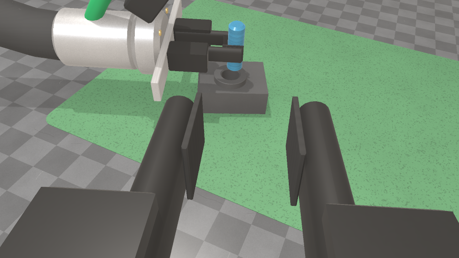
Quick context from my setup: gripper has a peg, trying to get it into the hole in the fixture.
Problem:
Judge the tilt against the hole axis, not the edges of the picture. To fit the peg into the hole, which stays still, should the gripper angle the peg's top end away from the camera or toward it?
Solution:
Angle the top end 5 degrees away from the camera.
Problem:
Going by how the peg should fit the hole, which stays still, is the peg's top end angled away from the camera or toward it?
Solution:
The top end is angled 5 degrees toward the camera.
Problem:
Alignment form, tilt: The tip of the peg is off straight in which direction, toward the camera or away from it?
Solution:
The tip is off straight by 5° away from the camera.
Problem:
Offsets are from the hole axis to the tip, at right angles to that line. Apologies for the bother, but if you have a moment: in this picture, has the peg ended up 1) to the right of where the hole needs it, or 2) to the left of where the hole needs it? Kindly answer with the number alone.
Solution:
1
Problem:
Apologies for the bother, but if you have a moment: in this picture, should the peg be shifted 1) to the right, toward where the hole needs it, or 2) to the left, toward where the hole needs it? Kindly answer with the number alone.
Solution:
2
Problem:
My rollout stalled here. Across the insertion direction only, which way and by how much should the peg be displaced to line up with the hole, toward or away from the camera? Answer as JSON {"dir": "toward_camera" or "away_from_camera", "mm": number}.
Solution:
{"dir": "toward_camera", "mm": 5.4}
